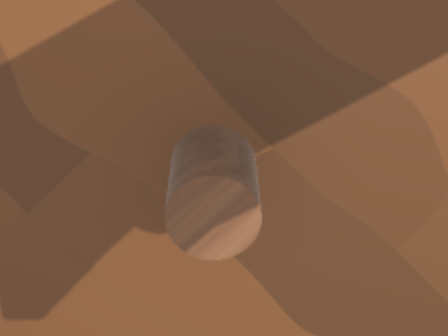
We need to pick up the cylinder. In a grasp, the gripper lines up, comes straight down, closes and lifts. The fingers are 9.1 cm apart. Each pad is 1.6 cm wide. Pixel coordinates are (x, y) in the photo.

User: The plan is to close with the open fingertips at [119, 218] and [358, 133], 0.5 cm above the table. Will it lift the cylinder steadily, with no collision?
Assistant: Yes.
